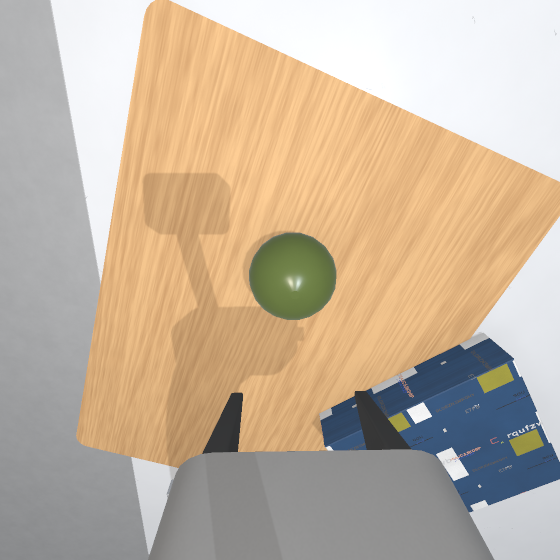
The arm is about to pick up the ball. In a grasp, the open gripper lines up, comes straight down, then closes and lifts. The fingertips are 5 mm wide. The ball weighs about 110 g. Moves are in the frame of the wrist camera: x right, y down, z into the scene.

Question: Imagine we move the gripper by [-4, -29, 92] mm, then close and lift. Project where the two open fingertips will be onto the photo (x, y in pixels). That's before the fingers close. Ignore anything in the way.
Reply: [252, 318] and [322, 317]

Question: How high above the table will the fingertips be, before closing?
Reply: 38 mm

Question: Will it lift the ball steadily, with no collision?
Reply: No.

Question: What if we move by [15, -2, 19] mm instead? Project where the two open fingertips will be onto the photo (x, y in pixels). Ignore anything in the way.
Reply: [271, 379] and [371, 377]

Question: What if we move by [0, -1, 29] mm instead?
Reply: [248, 375] and [342, 374]

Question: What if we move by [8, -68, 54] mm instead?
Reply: [264, 270] and [347, 269]

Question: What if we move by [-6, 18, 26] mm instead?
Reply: [237, 409] and [333, 407]

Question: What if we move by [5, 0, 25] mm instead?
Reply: [255, 379] and [351, 377]

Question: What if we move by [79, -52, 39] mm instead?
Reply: [369, 292] and [458, 291]

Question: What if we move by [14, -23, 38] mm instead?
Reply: [271, 337] and [361, 336]

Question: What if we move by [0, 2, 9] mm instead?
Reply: [244, 392] and [350, 391]
